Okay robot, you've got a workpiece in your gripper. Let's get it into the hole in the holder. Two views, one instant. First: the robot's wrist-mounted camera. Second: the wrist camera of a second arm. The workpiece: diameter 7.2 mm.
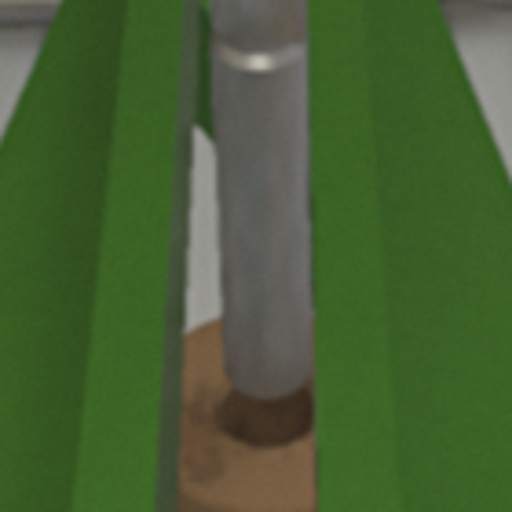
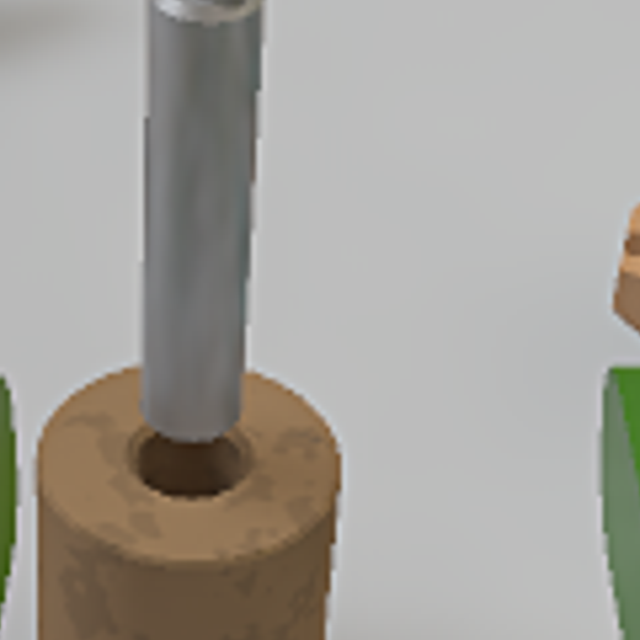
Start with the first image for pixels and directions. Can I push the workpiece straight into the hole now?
Yes. It's lined up and straight, so push it straight in.
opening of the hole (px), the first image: (268, 404)
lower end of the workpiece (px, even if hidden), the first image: (267, 370)
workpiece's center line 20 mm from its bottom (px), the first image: (262, 185)
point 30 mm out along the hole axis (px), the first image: (258, 124)
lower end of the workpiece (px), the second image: (190, 414)
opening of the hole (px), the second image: (189, 455)
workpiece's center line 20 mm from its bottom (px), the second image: (199, 183)
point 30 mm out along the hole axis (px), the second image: (205, 105)
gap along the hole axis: 4 mm
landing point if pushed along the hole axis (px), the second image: (188, 455)
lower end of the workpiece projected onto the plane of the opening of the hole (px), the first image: (268, 404)

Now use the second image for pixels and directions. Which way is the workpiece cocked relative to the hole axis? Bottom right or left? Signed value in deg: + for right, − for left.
0
